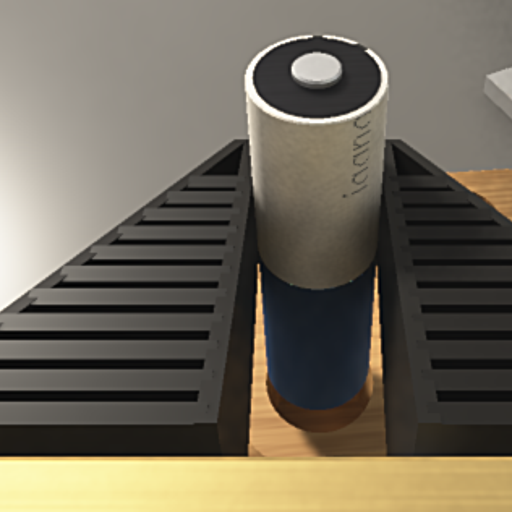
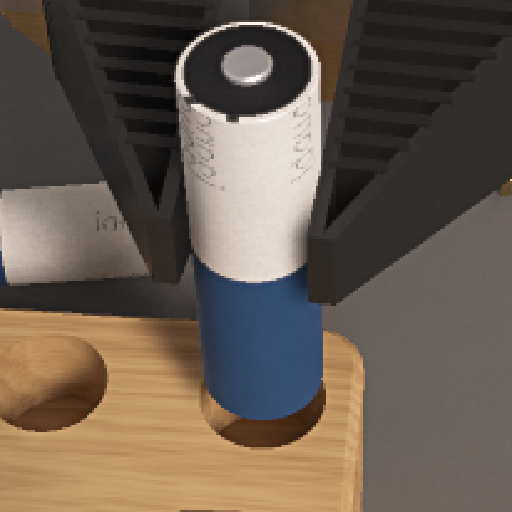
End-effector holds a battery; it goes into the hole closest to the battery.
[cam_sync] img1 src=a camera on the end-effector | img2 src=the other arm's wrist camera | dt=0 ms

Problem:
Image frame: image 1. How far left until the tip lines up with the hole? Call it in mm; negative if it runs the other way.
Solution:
0
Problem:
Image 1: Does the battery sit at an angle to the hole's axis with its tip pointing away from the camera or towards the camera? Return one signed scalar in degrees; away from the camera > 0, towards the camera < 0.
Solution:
0
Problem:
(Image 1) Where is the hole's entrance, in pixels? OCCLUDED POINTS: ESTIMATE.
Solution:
(319, 379)
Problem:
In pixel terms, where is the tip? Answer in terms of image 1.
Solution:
(318, 361)
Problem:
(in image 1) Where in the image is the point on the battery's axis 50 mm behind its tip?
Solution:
(317, 159)
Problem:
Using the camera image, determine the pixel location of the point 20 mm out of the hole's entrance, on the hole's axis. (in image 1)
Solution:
(319, 313)
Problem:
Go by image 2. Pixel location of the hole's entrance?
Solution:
(262, 396)
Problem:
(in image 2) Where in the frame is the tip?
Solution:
(263, 372)
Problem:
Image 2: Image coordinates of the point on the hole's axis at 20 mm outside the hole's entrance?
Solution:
(257, 318)
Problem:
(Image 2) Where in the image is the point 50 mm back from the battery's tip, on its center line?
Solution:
(251, 150)
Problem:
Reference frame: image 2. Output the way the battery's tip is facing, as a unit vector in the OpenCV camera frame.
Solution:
[0.12, 0.63, 0.77]
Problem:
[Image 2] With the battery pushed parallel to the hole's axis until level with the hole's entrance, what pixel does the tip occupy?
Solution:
(264, 396)
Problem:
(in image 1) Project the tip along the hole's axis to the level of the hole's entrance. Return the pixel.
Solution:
(318, 380)
